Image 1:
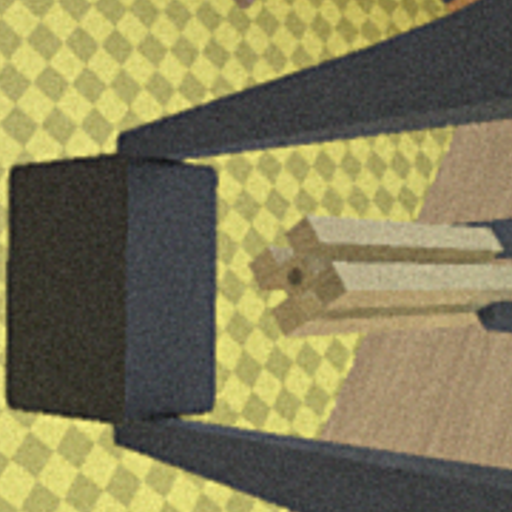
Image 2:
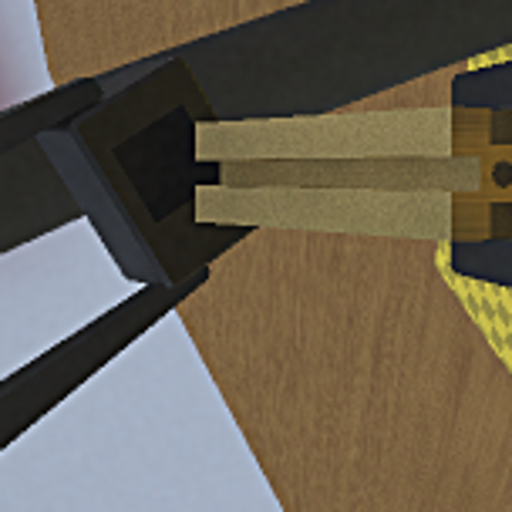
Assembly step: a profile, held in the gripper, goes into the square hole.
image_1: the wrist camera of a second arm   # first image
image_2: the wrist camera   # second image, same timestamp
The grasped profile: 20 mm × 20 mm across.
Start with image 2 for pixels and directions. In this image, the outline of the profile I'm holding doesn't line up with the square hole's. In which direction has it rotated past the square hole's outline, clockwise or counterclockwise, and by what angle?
Clockwise, 33°.

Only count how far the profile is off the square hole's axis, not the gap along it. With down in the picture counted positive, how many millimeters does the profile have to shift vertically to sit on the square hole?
-2 mm

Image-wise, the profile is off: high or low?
Low

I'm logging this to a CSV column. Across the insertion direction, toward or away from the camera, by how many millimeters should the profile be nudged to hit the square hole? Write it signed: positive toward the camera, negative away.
-3
